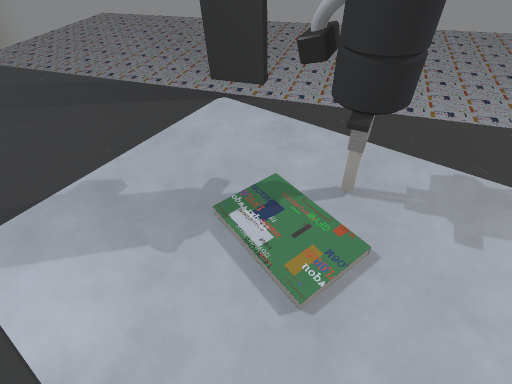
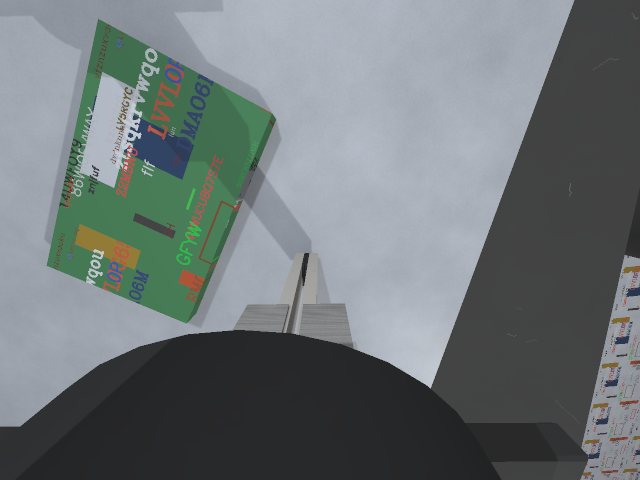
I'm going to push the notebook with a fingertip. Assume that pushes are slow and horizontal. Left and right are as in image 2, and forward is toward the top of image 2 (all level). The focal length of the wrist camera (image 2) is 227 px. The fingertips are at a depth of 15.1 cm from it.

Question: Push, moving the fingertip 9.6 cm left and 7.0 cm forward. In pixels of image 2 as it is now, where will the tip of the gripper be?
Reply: (142, 149)

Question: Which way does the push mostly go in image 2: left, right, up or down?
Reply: left

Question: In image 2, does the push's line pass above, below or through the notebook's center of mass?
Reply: Above it

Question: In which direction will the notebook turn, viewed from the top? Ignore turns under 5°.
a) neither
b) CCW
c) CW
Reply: b

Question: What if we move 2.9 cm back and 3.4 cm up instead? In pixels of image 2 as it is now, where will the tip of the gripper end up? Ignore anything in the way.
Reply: (304, 332)

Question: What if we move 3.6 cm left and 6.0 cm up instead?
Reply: (210, 313)
